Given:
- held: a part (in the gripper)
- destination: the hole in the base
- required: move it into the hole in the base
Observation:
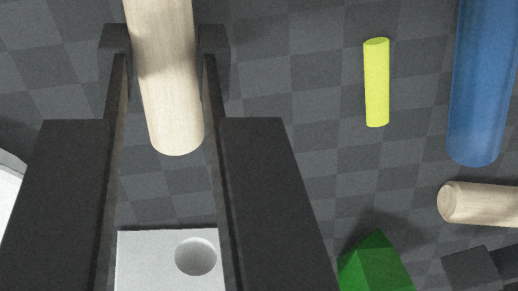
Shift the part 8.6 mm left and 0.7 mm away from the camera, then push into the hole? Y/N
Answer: No. That move goes the wrong way. Tilt the part's rear end 6° right, pivoting on its tip. Shift the part 8.6 mm right and 0.7 mm away from the camera. Then push it straight in.

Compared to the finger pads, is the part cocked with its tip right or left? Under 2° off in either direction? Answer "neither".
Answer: right

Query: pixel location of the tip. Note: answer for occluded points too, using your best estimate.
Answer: (177, 138)

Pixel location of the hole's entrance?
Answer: (195, 256)

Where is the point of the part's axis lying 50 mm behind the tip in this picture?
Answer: (160, 22)

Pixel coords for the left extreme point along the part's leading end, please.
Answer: (156, 139)

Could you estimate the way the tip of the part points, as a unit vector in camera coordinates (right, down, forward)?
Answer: [0.03, 0.70, 0.71]

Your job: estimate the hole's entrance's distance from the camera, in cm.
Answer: 27.2 cm

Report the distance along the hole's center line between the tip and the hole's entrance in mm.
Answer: 82.4 mm

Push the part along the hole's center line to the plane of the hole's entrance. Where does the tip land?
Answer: (176, 257)

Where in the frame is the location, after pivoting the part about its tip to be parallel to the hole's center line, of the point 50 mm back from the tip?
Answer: (179, 25)

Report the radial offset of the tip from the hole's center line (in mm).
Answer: 8.6 mm
